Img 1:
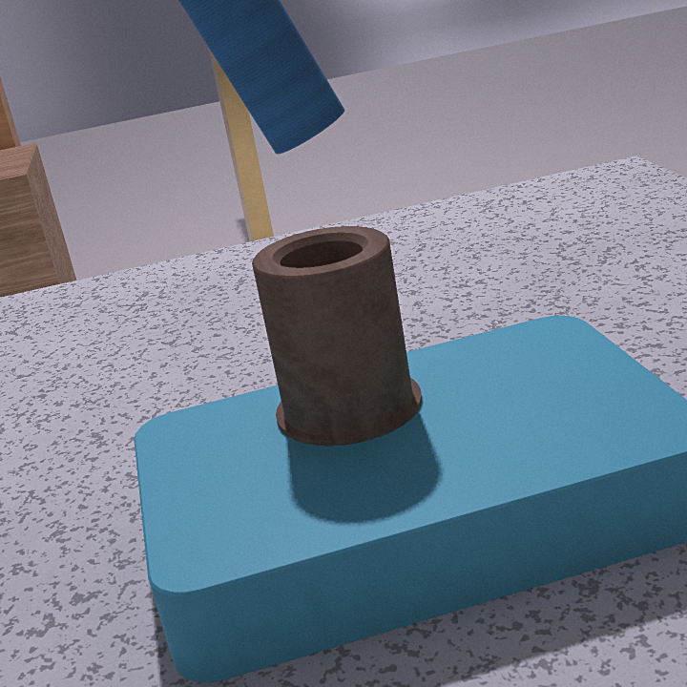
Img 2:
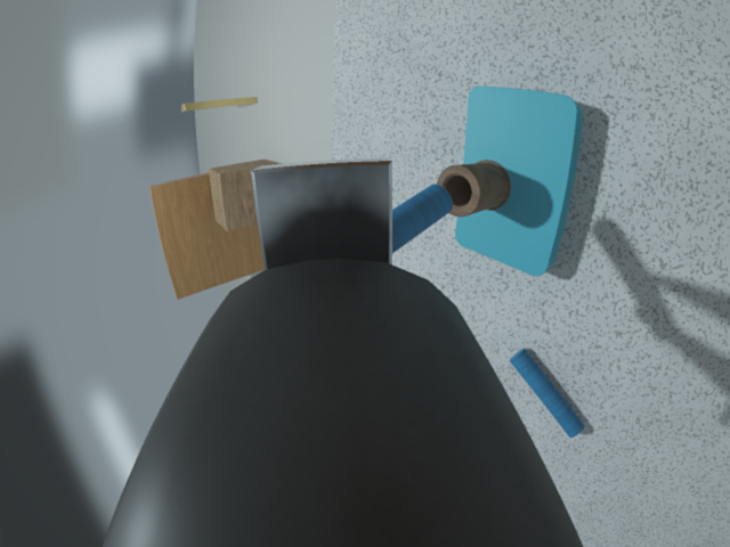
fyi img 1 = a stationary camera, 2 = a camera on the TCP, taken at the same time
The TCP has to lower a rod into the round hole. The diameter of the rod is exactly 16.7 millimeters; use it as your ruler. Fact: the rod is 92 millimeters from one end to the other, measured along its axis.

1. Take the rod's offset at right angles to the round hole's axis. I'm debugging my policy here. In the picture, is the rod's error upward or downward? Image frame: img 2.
Downward

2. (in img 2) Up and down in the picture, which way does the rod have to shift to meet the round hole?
Up

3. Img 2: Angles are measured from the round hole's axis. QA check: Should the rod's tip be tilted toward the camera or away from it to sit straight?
The tip should be tilted 14° away from the camera.

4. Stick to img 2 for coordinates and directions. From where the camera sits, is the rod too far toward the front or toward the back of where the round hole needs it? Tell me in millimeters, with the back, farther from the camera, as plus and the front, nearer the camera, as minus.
-7.5 mm

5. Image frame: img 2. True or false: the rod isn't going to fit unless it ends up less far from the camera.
False

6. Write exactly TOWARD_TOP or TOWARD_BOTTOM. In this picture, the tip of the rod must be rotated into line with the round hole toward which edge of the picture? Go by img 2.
TOWARD_BOTTOM
